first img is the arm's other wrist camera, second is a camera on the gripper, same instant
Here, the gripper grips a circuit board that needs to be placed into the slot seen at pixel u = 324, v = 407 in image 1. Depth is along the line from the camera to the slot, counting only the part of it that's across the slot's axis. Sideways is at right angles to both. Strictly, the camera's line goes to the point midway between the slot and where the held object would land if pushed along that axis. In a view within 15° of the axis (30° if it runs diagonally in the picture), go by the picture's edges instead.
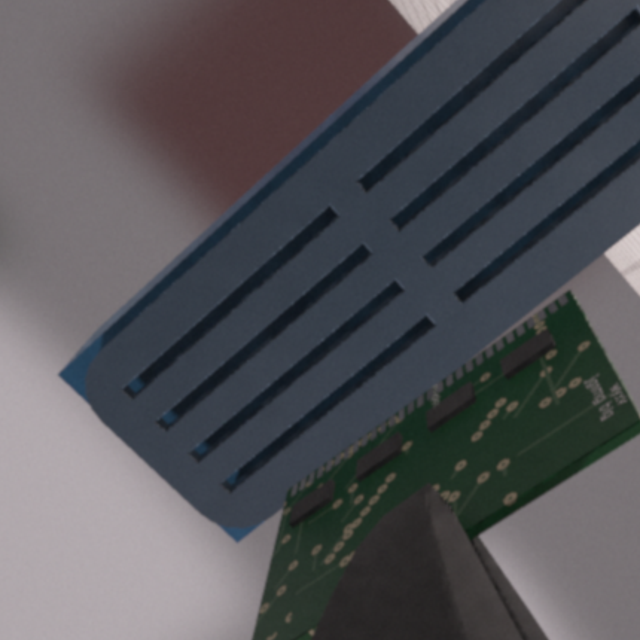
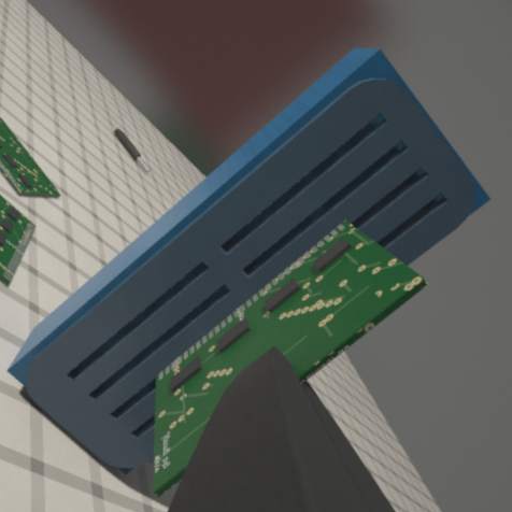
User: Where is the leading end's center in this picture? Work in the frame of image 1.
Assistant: (422, 398)

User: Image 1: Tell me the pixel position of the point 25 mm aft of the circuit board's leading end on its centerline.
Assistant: (425, 477)

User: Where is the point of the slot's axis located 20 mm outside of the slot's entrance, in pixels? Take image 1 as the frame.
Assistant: (322, 447)

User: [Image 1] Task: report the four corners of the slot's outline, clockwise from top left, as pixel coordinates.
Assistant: (220, 484), (426, 315), (435, 325), (229, 492)

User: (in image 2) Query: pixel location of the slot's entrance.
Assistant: (300, 186)

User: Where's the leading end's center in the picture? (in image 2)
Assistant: (250, 301)

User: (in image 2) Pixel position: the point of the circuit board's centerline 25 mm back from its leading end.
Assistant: (267, 345)

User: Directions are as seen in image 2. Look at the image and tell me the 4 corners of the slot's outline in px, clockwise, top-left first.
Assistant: (220, 247), (381, 113), (387, 121), (226, 254)

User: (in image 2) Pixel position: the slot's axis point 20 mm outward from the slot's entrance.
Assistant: (311, 203)

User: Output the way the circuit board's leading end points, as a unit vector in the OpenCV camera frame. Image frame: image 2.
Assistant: [-0.08, -0.28, 0.96]

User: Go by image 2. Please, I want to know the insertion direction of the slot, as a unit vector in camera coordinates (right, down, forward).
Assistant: [0.00, -0.34, 0.94]

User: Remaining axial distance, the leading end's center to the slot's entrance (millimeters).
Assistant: 41.0 mm

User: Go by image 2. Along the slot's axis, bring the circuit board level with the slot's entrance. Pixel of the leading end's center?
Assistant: (241, 247)

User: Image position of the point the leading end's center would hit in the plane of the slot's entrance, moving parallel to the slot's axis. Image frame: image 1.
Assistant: (404, 324)

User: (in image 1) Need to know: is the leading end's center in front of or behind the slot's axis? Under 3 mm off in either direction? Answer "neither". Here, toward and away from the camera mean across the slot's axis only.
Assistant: In front

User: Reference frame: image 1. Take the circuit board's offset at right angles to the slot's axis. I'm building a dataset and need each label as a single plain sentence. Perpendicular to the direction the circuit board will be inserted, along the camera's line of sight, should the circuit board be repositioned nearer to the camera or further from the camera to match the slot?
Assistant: It should be repositioned further from the camera.

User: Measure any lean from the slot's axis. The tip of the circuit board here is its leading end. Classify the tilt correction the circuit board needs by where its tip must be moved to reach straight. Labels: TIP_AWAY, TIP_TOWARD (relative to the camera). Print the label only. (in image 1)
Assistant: TIP_AWAY

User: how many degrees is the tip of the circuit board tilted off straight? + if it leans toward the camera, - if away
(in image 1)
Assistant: +3°

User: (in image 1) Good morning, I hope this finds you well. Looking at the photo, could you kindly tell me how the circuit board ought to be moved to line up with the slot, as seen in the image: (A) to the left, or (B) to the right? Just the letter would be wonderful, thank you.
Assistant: A

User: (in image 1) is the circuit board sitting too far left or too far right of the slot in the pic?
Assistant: too far right

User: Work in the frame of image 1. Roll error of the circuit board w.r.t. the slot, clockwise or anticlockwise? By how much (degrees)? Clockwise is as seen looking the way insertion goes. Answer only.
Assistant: Clockwise, 1 deg

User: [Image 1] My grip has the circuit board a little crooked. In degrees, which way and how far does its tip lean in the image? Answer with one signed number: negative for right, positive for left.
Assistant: -5°

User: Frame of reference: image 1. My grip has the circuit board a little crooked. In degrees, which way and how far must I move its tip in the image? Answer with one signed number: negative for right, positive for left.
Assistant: 5°

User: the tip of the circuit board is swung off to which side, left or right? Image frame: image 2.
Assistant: left

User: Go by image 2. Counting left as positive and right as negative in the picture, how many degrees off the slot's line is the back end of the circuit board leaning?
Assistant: -5°

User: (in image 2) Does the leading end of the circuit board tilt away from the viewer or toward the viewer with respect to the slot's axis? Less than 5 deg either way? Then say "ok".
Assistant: ok
